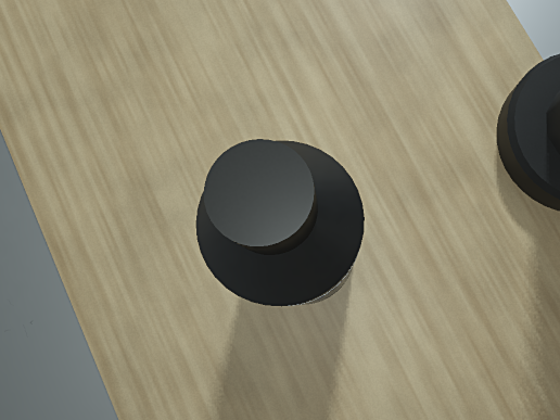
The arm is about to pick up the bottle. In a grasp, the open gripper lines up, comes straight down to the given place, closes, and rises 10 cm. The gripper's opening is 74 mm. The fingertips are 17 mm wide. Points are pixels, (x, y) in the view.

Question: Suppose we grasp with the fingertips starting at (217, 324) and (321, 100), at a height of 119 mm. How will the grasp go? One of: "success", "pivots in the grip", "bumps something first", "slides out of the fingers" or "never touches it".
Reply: success
